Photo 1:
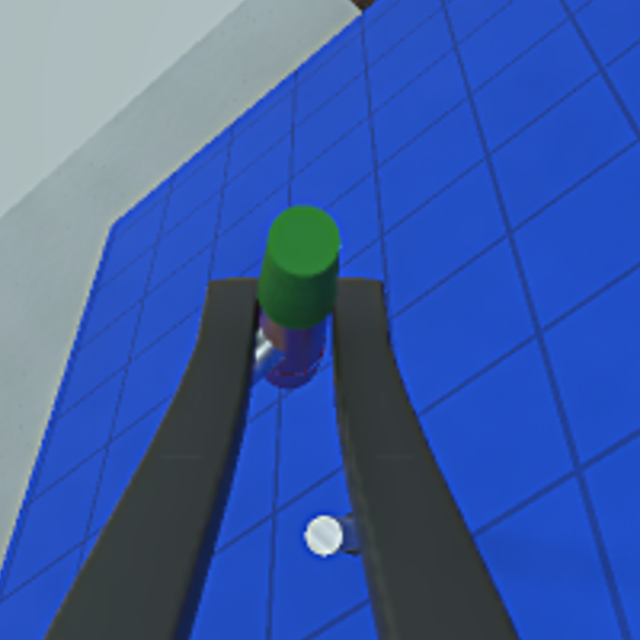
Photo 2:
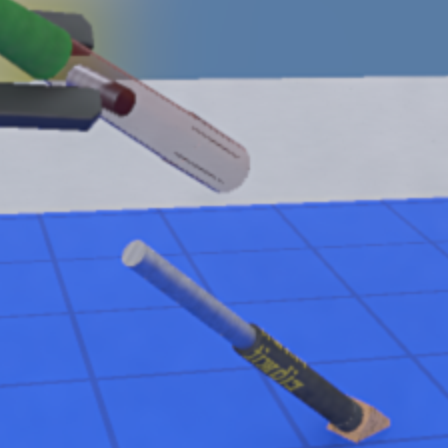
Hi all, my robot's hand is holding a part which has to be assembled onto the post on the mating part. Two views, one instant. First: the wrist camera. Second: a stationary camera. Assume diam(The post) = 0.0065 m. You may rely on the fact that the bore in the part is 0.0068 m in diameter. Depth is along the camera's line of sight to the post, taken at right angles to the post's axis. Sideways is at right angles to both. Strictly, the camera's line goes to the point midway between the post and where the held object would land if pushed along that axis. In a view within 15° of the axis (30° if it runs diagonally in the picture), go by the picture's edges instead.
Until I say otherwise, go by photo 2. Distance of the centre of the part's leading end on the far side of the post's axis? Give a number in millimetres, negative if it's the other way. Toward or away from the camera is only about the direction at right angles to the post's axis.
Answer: -13.7
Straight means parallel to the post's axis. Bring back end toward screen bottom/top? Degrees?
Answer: Toward screen top, 7°
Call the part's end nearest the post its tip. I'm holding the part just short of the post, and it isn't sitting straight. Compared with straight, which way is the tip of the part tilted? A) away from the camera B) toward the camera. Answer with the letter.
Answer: A
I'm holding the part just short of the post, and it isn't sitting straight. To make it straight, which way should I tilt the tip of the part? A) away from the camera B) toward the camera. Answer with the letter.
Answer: B
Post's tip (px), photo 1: (323, 535)
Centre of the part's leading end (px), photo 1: (288, 357)
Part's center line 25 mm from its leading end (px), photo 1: (291, 336)
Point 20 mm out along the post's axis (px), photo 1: (307, 536)
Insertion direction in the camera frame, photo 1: [0.14, 0.36, 0.92]
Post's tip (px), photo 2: (133, 253)
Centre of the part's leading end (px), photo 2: (227, 168)
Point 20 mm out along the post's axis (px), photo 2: (81, 213)
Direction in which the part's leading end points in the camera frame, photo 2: [0.50, 0.38, 0.78]
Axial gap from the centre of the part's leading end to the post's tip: 7.8 mm
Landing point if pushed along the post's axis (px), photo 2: (245, 185)
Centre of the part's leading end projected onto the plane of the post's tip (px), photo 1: (295, 363)
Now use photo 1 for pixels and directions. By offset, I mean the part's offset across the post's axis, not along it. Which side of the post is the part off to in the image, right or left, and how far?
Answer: Left, 5.4 mm
